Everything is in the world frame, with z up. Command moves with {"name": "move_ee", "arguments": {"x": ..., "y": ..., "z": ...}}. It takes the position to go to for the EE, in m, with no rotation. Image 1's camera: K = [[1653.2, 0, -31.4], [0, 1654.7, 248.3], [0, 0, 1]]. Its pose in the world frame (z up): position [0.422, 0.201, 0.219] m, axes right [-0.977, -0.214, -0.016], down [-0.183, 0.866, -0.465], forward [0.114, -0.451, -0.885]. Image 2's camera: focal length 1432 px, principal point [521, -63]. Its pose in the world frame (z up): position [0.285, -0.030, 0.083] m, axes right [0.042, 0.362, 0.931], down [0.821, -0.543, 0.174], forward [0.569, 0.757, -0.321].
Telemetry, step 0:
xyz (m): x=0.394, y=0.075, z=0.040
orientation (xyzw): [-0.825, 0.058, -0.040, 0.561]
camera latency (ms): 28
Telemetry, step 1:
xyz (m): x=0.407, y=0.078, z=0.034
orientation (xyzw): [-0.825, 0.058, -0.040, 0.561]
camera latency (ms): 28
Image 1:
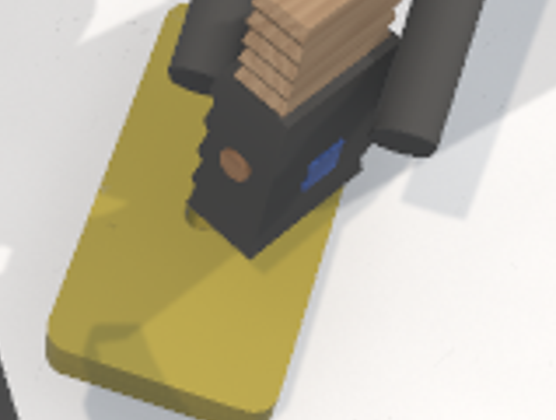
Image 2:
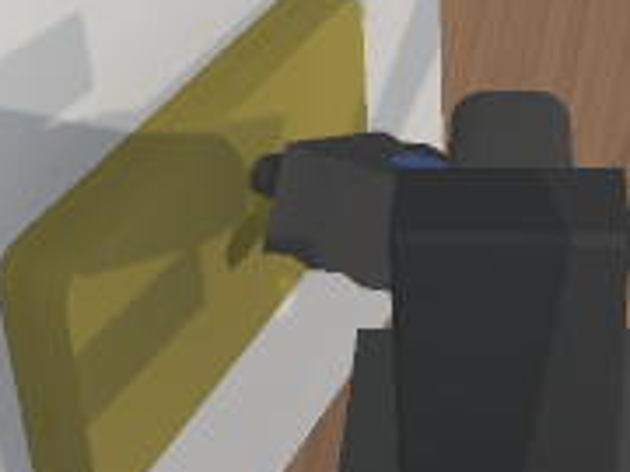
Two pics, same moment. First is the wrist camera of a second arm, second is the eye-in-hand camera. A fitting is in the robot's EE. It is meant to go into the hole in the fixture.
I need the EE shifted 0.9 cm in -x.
{"name": "move_ee", "arguments": {"x": 0.398, "y": 0.078, "z": 0.034}}
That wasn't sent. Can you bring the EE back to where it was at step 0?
{"name": "move_ee", "arguments": {"x": 0.394, "y": 0.075, "z": 0.040}}
